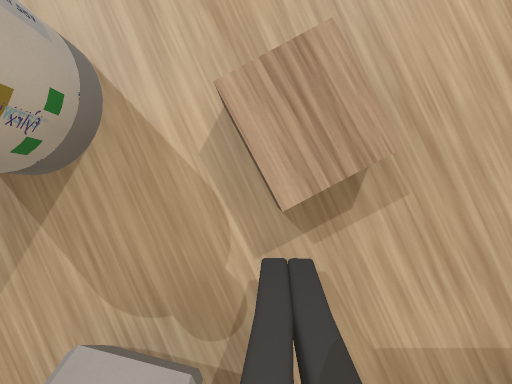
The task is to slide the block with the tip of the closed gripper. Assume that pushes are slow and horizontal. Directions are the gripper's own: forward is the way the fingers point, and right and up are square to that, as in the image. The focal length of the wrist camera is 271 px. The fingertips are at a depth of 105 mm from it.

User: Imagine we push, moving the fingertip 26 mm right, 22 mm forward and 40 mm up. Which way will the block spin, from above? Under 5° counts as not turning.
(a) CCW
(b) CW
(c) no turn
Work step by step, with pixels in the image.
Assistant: The push goes from (286, 270) to (354, 153).
In the image, it goes mostly up.
The center of mass is at (301, 124).
The push's line passes right of the center of mass.
Pushing up, right of the center of mass, turns it counterclockwise.
Answer: a

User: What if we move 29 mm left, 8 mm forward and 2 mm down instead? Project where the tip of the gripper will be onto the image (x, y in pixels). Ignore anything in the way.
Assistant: (216, 258)

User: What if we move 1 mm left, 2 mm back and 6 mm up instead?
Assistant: (284, 263)
